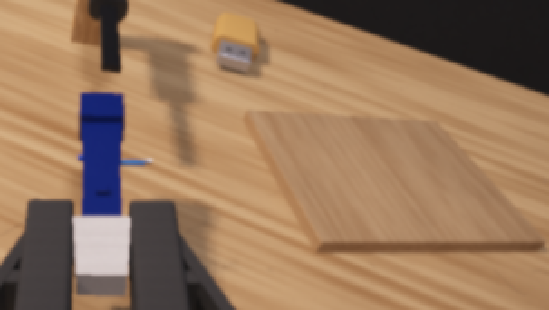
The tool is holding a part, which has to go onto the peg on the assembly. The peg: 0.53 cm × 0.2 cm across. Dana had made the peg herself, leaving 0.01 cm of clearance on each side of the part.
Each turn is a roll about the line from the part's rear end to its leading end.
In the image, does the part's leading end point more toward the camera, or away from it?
away
